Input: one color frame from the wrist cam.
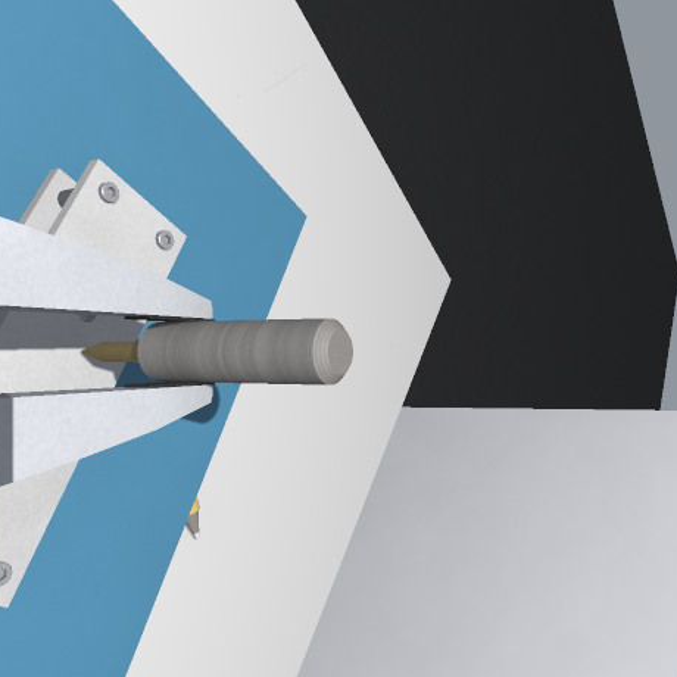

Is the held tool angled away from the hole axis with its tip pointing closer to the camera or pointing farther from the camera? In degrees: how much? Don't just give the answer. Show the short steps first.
If it were straight, the held tool would be seen about 35° from end-on
It's seen about 39° from end-on
Its rear end leans 39 - 35 = 4° farther from the camera, so its tip points closer to the camera
Final answer: closer, 4°
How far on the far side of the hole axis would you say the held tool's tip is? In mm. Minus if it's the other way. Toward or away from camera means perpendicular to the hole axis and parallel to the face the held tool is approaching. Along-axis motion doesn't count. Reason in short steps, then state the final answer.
Tip at (82, 351), hole at (86, 311)
Gap along the axis ≈ 1.7 mm
Pushed straight in, it lands at (77, 351)
Its miss has a component of 12.7 px closer to the camera
Scale that way ≈ 4.11 px/mm
Offset = 12.7 / 4.11 = 3.1 mm
Final answer: -3.1
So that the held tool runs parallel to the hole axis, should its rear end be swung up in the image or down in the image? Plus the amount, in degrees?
up, 2°
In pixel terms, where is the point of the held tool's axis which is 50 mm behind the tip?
(265, 351)
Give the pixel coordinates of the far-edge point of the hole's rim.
(96, 311)
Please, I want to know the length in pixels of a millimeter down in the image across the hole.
4.4
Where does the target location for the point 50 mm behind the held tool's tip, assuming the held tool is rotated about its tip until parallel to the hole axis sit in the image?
(251, 345)
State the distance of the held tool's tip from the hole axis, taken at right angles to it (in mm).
9.4 mm
